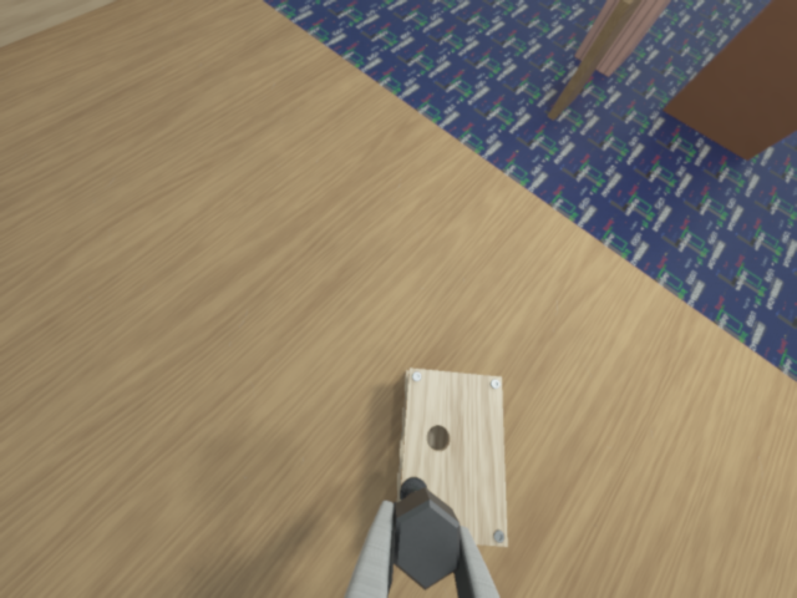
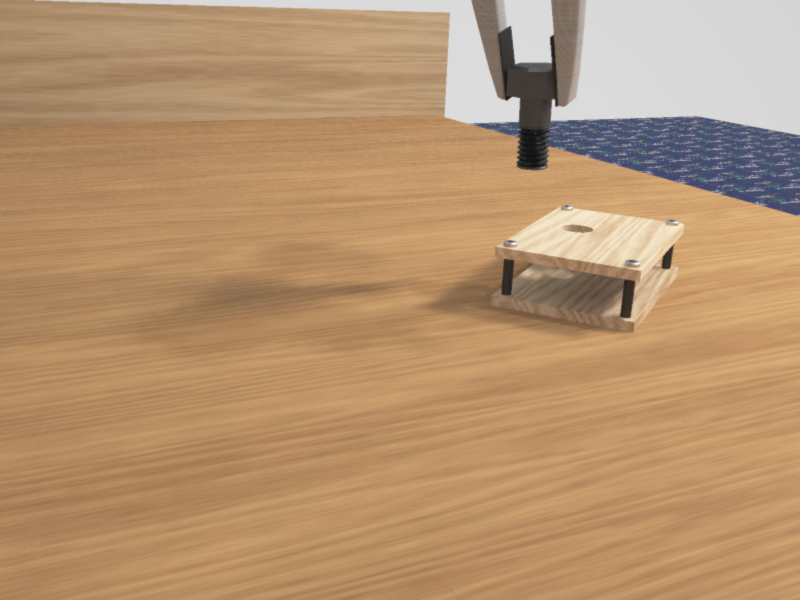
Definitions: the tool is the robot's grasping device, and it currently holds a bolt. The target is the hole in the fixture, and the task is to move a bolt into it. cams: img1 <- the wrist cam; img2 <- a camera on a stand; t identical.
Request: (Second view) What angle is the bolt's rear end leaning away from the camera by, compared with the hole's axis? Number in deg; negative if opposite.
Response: -2.6

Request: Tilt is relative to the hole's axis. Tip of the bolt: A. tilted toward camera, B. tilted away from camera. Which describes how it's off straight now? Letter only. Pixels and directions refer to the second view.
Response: B

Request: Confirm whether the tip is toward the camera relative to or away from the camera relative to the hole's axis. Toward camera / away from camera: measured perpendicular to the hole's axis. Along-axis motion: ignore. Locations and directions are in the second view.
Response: toward

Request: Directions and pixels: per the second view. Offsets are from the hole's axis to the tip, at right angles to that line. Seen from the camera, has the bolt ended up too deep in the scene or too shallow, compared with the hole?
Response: Too shallow
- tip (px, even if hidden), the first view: [413, 492]
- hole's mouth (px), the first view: [438, 438]
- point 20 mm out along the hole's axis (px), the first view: [445, 443]
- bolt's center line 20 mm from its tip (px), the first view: [418, 509]
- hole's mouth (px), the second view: [577, 228]
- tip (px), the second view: [532, 167]
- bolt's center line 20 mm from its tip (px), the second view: [534, 126]
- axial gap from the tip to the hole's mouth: 33.4 mm
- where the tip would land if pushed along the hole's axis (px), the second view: [526, 232]
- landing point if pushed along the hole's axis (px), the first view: [407, 474]

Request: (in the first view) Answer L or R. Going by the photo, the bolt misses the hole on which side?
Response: L
